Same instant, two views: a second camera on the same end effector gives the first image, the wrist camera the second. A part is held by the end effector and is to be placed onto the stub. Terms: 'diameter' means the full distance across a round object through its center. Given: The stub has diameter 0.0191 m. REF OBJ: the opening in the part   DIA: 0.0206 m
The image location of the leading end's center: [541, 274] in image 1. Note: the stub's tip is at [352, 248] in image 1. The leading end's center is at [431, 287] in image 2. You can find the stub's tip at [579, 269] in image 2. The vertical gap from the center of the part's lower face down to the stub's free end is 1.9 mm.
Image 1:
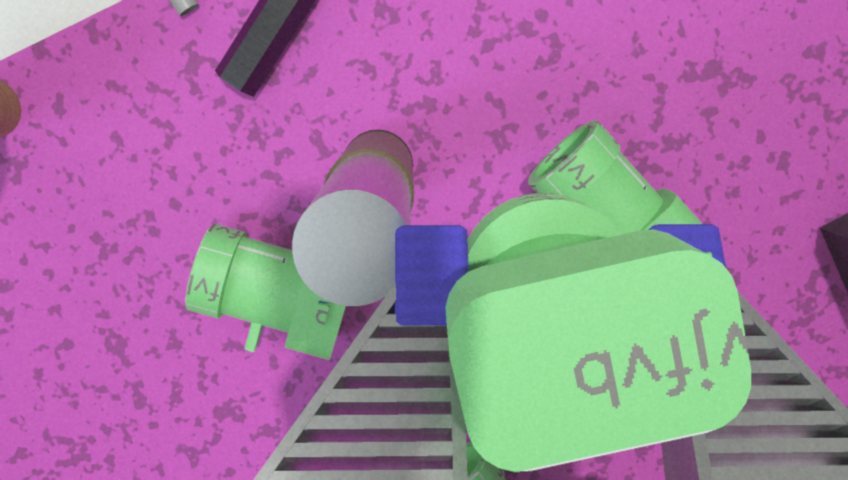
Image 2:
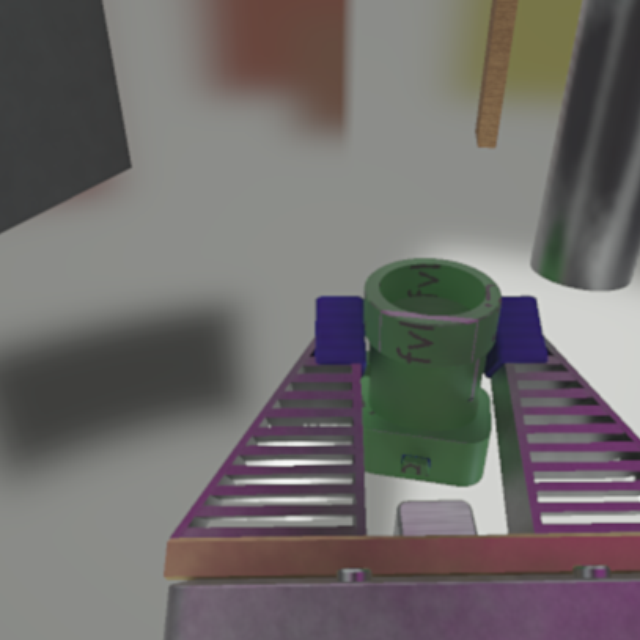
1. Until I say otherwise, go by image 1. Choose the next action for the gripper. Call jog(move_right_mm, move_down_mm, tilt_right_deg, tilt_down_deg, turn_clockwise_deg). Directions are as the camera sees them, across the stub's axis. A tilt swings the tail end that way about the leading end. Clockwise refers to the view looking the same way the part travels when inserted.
jog(-30.2, -4.0, 2, 2, 0)

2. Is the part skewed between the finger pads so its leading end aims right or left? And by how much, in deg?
right, 2°
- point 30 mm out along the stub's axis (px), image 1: [335, 303]
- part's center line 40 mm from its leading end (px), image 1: [593, 353]
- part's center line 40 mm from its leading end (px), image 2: [418, 436]
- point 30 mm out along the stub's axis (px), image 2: [549, 389]
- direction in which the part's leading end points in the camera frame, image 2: [-0.02, -0.85, -0.53]
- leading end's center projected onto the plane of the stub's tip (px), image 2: [432, 278]
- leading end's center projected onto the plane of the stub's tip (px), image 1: [539, 271]
